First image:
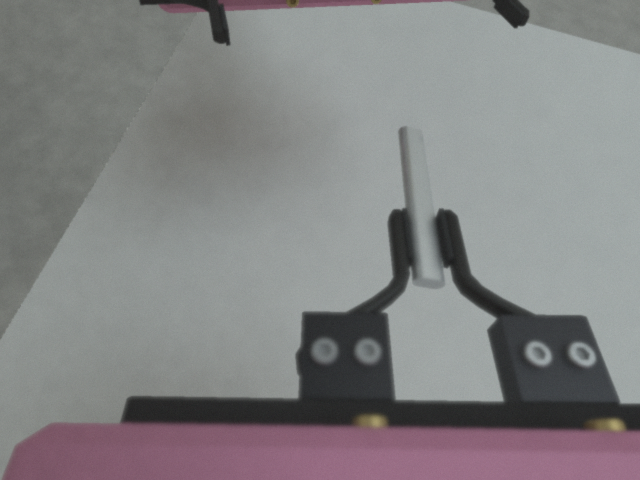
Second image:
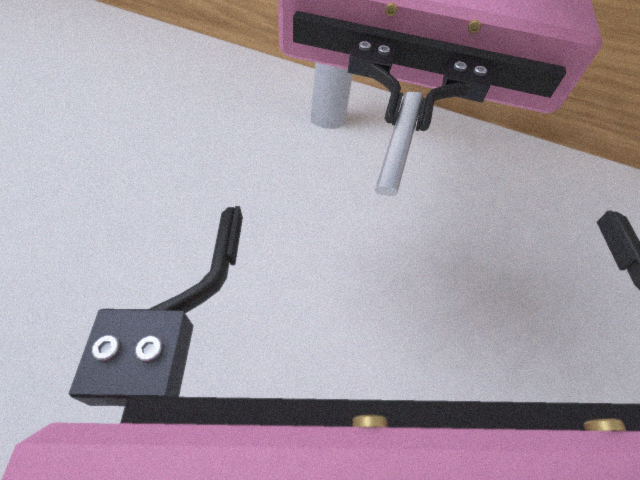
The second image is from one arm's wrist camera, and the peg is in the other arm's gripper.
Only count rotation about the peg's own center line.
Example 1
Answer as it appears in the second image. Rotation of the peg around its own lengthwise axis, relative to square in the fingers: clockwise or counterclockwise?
counterclockwise
